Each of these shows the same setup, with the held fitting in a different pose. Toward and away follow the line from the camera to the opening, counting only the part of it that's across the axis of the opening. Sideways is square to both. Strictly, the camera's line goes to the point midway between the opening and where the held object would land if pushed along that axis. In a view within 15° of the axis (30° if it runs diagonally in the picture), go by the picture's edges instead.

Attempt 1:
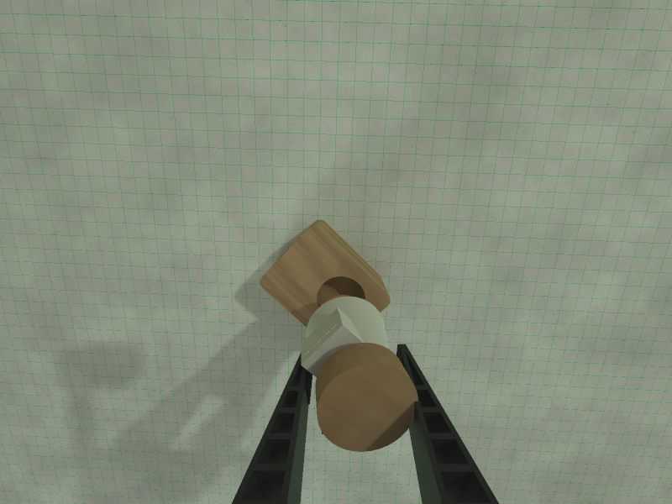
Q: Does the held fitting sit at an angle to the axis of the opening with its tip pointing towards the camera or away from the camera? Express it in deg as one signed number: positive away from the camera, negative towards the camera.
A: +0.3
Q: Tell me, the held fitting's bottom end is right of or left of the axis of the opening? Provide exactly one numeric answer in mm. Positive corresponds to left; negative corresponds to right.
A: -0.2
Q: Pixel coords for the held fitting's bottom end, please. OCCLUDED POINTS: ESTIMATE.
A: (341, 317)
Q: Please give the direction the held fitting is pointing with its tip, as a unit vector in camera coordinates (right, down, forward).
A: [-0.12, -0.22, 0.97]

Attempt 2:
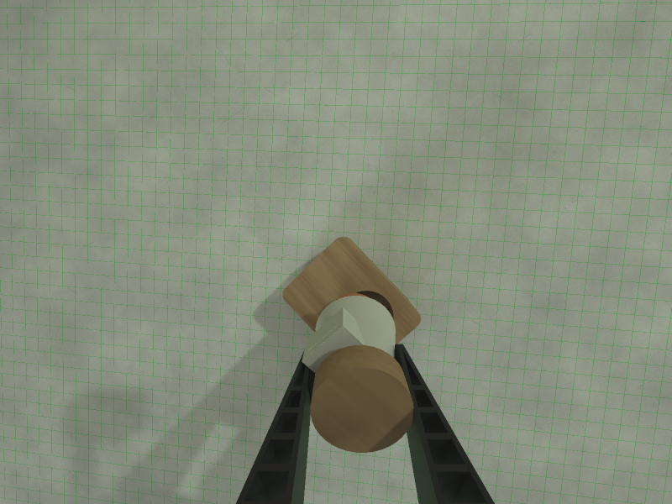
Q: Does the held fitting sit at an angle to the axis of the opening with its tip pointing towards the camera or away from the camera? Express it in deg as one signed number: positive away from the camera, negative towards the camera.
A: -11.0
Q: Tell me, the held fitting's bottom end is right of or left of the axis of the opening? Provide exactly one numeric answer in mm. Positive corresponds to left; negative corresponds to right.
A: +7.8
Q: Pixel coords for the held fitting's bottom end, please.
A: (353, 315)
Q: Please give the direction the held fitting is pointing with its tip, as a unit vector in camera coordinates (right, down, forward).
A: [0.03, -0.25, 0.97]

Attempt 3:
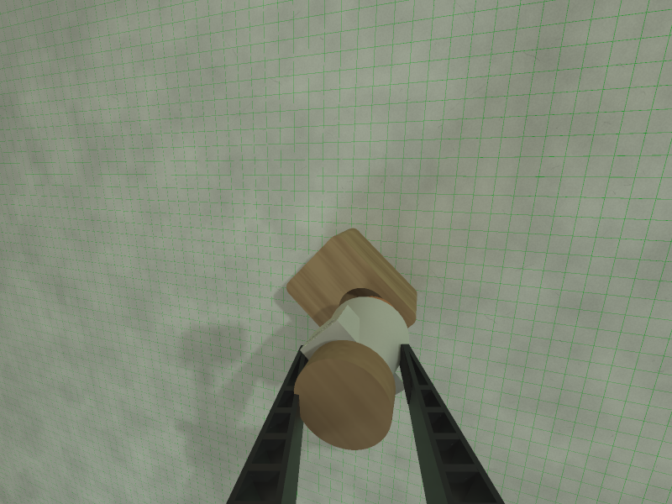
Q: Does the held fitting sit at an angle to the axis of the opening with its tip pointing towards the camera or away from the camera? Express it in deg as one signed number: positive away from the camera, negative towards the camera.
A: 0.0
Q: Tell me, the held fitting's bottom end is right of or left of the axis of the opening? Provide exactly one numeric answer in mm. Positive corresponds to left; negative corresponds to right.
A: -7.6
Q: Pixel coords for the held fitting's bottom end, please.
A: (373, 319)
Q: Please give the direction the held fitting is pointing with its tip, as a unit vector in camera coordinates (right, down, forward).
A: [0.29, -0.20, 0.94]

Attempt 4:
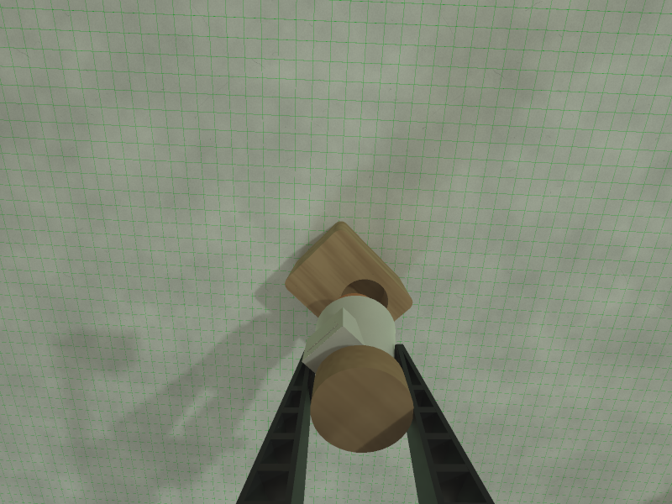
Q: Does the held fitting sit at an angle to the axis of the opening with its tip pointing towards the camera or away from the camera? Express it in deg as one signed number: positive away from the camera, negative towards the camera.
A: 0.0
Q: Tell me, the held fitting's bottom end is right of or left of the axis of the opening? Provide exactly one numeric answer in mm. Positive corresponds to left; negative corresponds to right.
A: +7.4
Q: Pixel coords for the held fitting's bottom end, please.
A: (353, 315)
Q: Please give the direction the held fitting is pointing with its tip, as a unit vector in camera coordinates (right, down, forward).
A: [0.03, -0.25, 0.97]

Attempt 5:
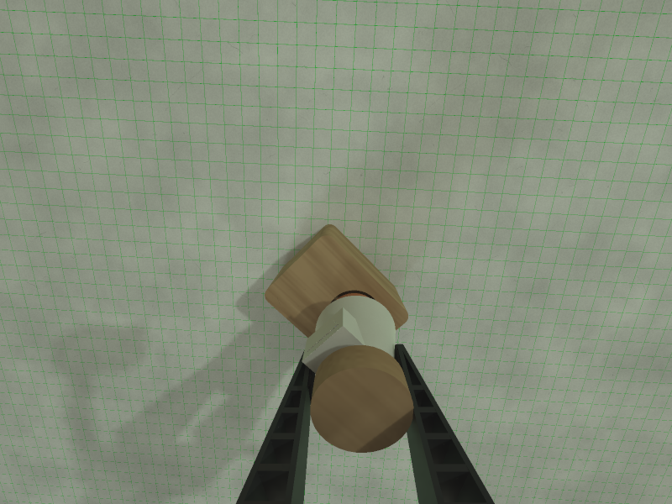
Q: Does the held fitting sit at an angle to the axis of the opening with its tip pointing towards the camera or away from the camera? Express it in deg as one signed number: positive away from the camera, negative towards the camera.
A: 0.0
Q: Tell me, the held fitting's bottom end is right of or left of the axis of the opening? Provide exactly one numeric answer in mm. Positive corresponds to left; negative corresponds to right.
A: 0.0
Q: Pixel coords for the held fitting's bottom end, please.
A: (353, 315)
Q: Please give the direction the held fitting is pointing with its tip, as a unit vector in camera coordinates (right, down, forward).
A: [0.03, -0.25, 0.97]

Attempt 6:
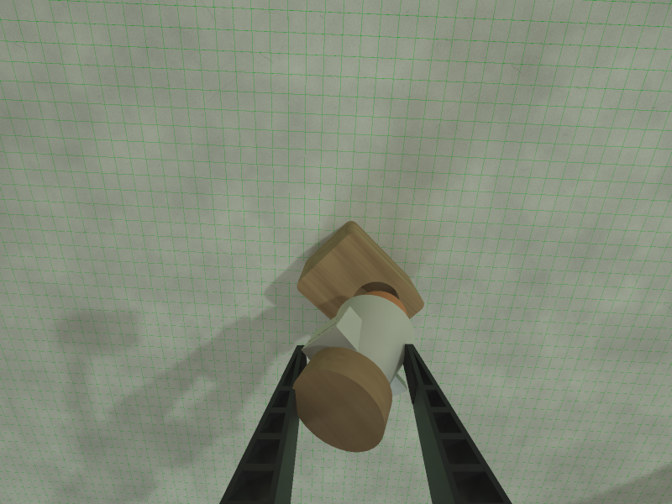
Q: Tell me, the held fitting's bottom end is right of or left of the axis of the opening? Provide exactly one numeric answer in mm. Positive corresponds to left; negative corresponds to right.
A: -2.0
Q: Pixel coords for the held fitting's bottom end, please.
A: (381, 313)
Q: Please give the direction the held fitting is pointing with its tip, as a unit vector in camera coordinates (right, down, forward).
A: [0.38, -0.30, 0.87]
